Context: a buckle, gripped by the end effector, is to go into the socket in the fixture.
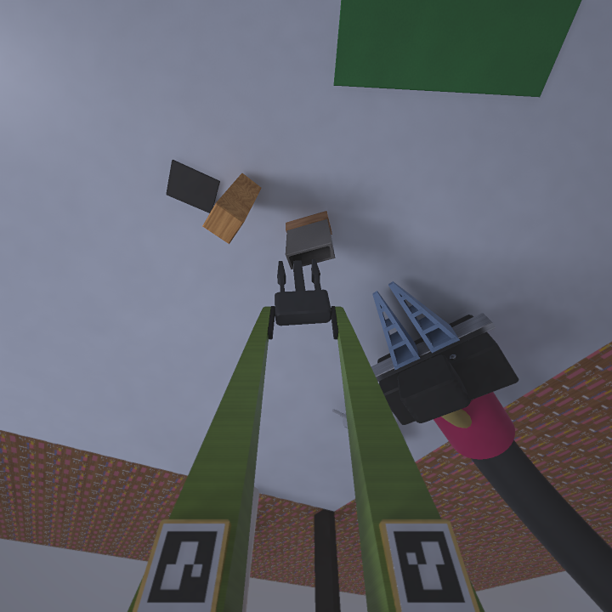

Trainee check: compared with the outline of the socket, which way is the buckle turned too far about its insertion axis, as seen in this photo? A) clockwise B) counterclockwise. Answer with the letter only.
A

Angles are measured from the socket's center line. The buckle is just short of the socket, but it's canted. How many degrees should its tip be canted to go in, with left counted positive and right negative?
-4°

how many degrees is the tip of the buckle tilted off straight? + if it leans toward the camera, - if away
+7°

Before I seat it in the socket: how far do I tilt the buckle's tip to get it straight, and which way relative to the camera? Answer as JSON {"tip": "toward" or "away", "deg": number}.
{"tip": "away", "deg": 7}

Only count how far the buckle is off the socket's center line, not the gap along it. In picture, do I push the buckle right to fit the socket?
Yes

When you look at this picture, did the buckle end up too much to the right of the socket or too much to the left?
left

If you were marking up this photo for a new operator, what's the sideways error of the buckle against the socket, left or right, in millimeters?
Left, 8.4 mm

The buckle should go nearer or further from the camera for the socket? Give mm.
Nearer, 4.1 mm.

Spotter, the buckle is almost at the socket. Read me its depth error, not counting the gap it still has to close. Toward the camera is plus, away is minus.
-4.1 mm
